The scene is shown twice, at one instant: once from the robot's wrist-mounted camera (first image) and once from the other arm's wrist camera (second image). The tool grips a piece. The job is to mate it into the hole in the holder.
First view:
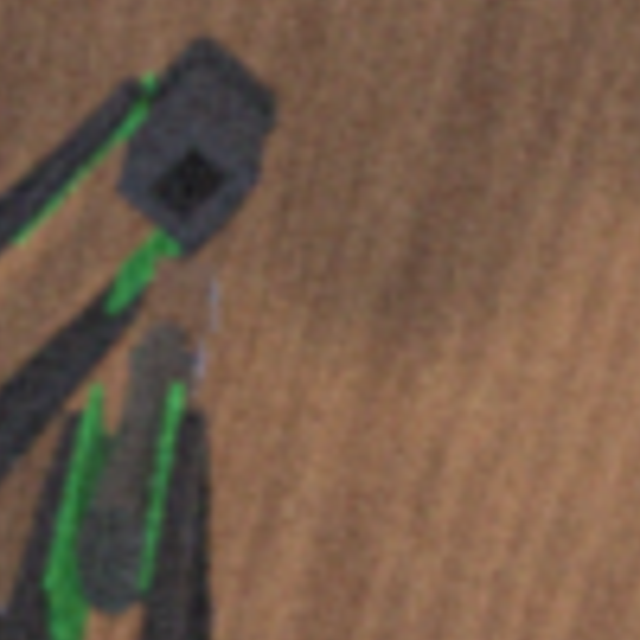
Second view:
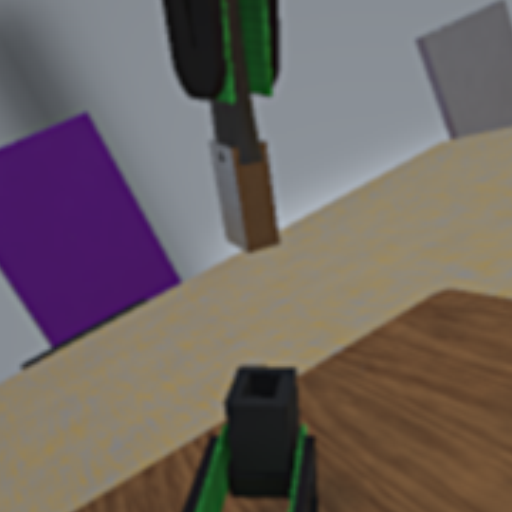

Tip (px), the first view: (186,293)
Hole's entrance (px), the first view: (187,184)
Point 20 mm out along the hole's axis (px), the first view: (172,264)
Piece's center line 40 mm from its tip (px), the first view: (126,512)
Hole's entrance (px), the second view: (261,384)
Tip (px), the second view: (253,243)
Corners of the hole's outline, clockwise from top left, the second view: (249,372), (282,373), (274,397), (240,396)
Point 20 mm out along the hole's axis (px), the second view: (253,299)
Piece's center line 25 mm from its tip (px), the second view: (231,107)
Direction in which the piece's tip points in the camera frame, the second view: [0.06, 0.85, 0.52]
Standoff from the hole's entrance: 30.3 mm
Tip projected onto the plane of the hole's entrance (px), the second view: (265,376)
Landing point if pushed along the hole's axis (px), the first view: (207,168)

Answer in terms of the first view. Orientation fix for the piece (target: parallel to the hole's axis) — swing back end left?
No

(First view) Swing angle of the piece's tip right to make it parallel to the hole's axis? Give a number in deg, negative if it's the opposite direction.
-3

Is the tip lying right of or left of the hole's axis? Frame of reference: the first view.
Right

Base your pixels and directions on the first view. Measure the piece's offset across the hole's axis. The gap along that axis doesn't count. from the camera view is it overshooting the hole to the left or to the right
to the right

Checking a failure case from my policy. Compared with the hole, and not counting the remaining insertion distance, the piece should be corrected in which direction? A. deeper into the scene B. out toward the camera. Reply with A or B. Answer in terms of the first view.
A

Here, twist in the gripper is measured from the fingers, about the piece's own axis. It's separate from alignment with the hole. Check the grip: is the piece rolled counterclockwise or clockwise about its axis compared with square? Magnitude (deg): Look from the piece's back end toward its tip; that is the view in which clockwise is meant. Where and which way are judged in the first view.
Clockwise, 9°

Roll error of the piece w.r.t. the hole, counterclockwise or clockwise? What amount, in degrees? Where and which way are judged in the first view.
Counterclockwise, 38°

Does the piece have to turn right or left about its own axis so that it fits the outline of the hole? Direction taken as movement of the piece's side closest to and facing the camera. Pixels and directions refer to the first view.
Right

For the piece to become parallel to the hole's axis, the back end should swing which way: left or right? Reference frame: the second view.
Right

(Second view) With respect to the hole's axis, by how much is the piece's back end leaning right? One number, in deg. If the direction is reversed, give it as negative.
-4

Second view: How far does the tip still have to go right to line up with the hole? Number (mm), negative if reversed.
-1.0

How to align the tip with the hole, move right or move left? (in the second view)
Left
